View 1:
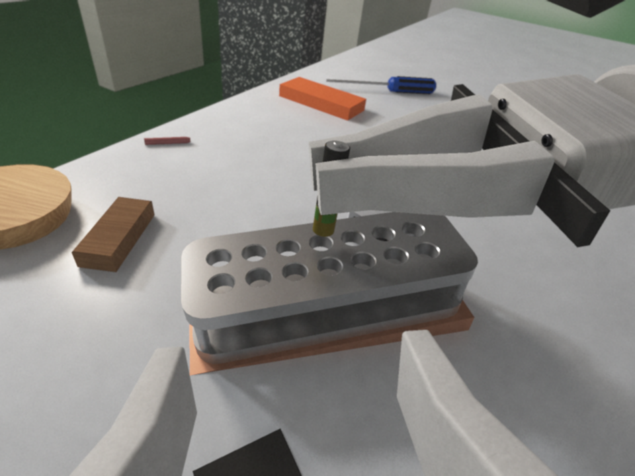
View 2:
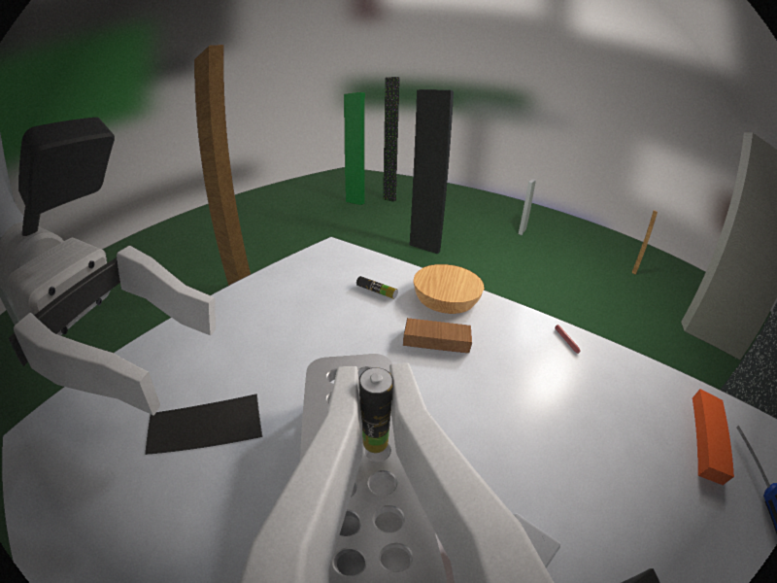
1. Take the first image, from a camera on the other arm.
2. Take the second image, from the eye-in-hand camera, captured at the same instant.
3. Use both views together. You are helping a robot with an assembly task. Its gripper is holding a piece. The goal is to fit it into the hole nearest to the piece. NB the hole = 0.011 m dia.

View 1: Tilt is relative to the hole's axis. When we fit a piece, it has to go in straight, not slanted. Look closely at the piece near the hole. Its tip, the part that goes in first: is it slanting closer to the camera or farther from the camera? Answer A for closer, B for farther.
A
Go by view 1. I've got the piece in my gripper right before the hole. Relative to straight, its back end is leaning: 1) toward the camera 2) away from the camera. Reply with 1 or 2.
2
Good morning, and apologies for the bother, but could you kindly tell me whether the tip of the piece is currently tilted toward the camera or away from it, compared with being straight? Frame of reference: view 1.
Toward
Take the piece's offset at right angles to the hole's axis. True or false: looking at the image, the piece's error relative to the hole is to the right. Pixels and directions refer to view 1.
True
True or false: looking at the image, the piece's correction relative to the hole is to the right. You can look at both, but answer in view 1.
False
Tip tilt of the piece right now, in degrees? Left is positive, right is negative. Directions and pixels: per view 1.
+5°
